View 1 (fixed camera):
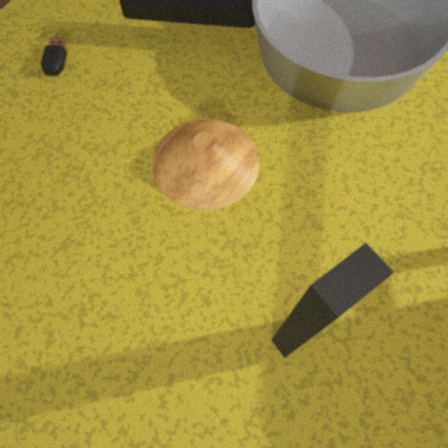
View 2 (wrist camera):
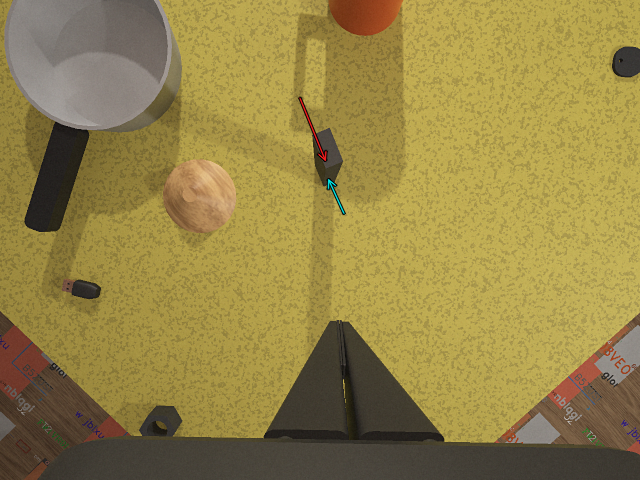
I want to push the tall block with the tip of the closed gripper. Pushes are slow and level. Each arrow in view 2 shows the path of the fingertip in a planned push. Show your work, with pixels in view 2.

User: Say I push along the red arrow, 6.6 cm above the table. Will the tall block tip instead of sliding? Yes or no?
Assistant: Center of mass: [325, 163]
Path: [300, 98] to [325, 160]
The push is 6.6 cm up, and the edge of the base is 1.1 cm past the center of mass.
Tipping takes table friction over about 0.2, and most tables have more.
Answer: Yes
